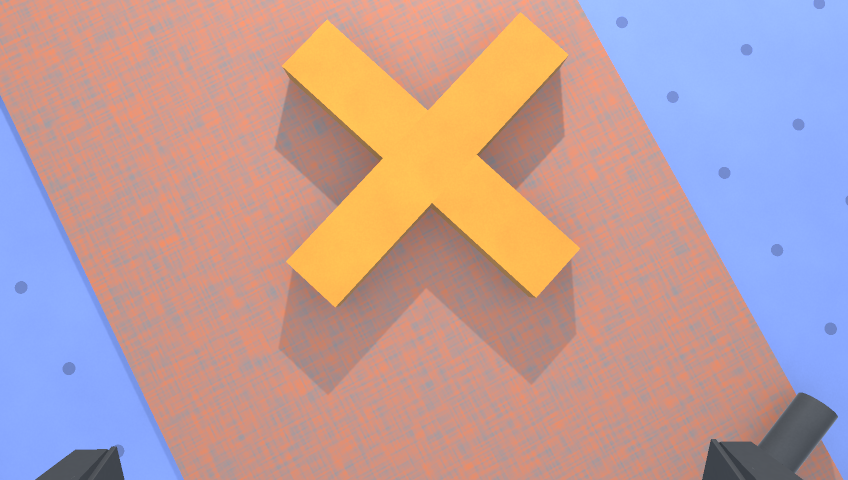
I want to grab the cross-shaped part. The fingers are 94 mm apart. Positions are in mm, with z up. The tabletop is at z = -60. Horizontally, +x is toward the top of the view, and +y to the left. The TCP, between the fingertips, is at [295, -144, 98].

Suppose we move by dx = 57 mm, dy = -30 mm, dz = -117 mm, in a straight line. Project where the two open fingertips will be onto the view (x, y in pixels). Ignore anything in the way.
[371, 218] and [620, 216]

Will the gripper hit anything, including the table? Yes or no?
No

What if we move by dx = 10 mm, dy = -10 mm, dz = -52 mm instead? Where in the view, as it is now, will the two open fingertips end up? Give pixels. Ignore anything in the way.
[271, 373] and [639, 369]

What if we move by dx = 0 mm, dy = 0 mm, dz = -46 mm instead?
[221, 417] and [608, 412]

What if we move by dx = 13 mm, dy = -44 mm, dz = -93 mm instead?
[407, 342] and [692, 340]

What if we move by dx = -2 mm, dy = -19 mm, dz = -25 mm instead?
[280, 450] and [732, 444]

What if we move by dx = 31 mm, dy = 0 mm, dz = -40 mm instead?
[216, 288] and [613, 285]
